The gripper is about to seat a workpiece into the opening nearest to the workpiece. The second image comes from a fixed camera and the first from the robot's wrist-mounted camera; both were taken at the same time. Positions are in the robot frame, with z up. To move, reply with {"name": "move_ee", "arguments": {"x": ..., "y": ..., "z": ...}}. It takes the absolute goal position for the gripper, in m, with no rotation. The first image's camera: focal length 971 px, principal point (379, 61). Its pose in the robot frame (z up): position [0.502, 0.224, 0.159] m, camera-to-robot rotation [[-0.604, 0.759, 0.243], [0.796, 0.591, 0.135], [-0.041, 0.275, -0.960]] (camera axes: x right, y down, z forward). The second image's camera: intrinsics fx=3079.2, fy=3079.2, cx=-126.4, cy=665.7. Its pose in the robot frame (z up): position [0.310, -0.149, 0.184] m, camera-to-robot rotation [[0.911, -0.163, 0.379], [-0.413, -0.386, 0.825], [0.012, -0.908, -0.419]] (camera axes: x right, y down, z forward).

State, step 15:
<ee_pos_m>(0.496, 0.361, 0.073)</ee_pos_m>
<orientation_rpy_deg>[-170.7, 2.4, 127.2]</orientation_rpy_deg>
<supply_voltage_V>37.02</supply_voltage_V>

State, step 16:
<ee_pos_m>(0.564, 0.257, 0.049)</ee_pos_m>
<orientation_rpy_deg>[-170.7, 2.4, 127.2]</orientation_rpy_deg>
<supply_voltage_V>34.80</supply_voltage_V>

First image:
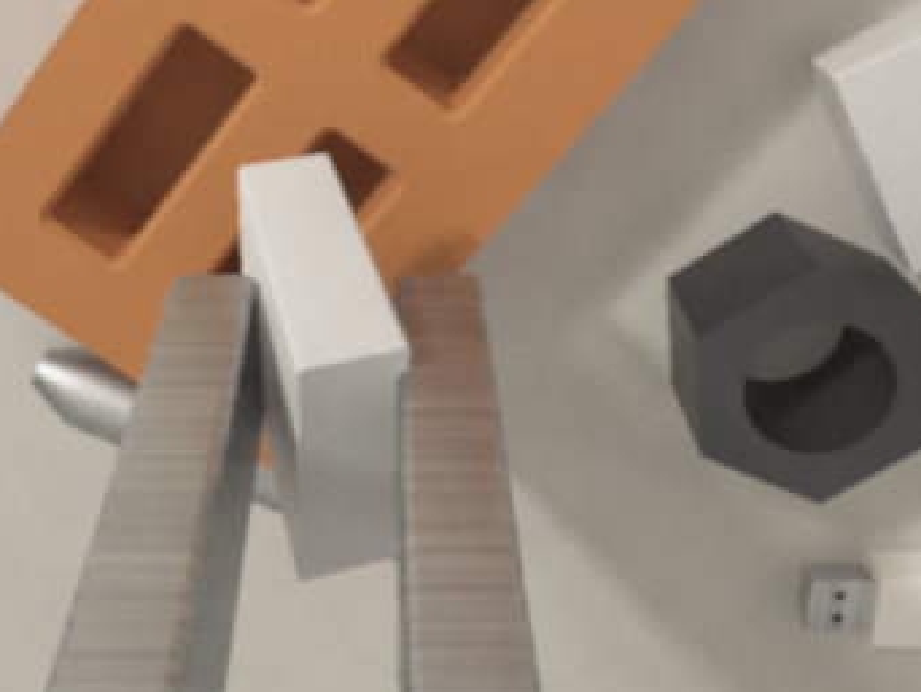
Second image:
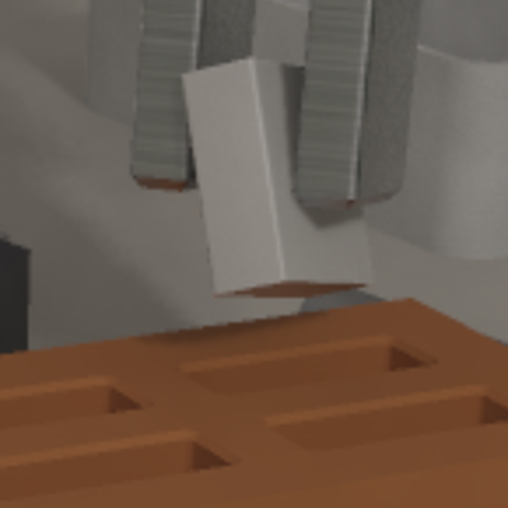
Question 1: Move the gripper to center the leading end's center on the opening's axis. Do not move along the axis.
{"name": "move_ee", "arguments": {"x": 0.568, "y": 0.258, "z": 0.049}}
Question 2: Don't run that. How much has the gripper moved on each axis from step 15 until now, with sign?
(0.068, -0.104, -0.024)
